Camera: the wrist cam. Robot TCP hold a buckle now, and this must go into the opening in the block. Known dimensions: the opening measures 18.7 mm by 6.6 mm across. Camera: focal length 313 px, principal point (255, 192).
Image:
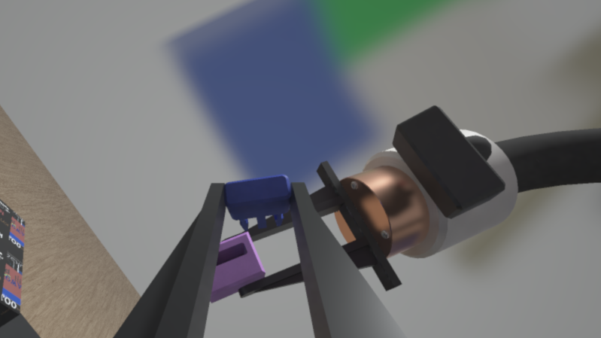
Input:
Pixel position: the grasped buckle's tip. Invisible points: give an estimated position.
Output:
(261, 221)
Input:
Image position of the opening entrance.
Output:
(229, 254)
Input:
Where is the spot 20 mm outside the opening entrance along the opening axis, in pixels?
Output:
(226, 242)
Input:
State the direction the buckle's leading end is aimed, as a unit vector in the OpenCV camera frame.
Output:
[0.06, 0.35, 0.93]
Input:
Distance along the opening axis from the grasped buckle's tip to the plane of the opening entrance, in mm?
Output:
29.2 mm
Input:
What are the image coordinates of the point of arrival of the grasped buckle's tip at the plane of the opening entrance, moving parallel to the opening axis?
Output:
(259, 241)
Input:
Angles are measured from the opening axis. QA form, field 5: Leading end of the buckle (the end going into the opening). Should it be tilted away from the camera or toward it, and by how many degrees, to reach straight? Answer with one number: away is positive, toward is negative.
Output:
-5°
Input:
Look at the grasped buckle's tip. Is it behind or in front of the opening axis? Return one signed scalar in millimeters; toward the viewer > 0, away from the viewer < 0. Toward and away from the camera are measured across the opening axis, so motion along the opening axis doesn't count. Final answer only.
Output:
-6.2
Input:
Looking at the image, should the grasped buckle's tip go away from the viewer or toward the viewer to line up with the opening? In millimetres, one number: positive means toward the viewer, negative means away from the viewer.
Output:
6.2
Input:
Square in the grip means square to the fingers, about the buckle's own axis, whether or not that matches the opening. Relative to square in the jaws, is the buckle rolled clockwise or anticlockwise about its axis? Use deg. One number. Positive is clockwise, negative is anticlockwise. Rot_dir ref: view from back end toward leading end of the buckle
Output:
-7
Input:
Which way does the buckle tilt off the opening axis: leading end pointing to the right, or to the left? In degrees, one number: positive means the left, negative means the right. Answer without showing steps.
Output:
-5
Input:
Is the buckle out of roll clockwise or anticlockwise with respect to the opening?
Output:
Clockwise
